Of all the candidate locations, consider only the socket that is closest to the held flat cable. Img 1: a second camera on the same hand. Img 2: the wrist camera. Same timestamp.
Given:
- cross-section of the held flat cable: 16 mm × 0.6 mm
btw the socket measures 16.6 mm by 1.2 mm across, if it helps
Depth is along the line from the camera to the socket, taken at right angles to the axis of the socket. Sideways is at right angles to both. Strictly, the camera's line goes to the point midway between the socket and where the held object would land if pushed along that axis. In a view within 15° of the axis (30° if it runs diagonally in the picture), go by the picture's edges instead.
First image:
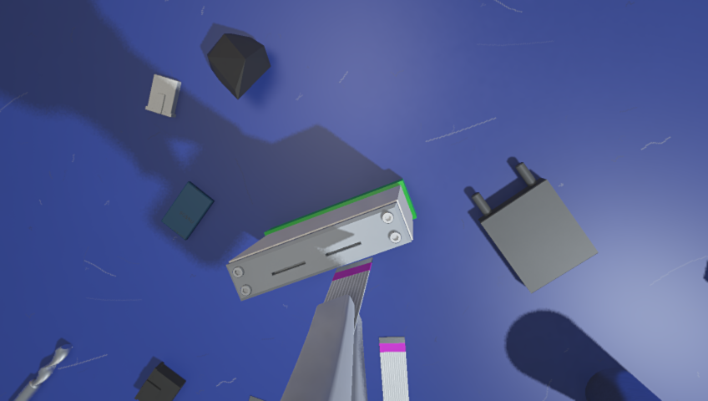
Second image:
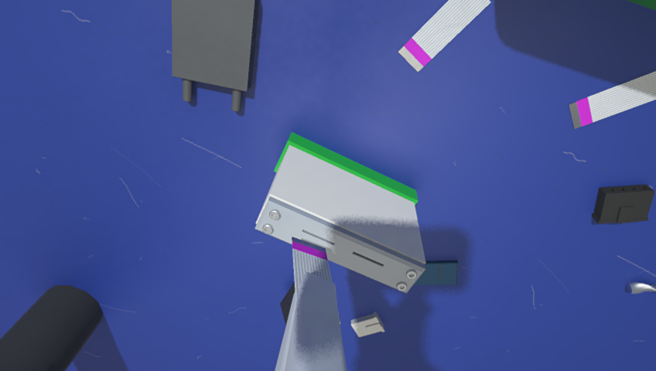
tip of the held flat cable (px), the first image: (354, 263)
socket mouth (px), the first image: (343, 249)
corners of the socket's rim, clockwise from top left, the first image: (325, 254), (360, 241), (361, 244), (326, 256)
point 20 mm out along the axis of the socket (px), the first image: (335, 262)
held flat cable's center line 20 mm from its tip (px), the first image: (346, 290)
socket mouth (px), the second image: (318, 237)
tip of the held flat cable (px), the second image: (308, 243)
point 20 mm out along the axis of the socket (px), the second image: (313, 265)
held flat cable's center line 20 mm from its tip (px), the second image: (312, 268)
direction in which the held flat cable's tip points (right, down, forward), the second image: [-0.11, -0.37, 0.92]
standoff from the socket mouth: 12.9 mm
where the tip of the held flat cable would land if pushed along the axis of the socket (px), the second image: (312, 226)
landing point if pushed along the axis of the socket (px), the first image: (358, 254)
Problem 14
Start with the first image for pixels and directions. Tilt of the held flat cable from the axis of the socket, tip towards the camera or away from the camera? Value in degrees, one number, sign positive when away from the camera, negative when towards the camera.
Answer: -13
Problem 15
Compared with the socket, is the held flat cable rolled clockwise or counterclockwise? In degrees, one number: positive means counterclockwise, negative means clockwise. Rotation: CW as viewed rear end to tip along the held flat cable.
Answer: 0
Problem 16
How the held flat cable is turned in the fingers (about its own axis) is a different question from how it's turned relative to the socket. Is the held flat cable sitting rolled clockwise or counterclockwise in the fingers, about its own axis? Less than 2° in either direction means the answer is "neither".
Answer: neither
